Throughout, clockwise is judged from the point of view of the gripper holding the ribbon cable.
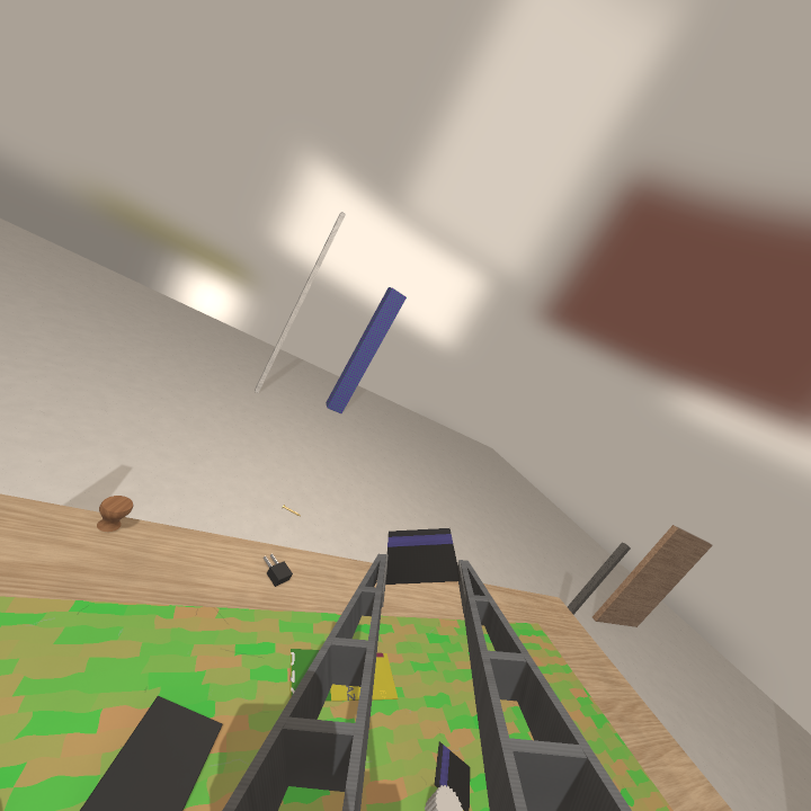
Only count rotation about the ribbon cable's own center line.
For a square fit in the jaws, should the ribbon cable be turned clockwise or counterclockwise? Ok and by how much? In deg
clockwise, 6.9 degrees

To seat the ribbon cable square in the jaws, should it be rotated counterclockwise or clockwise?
clockwise
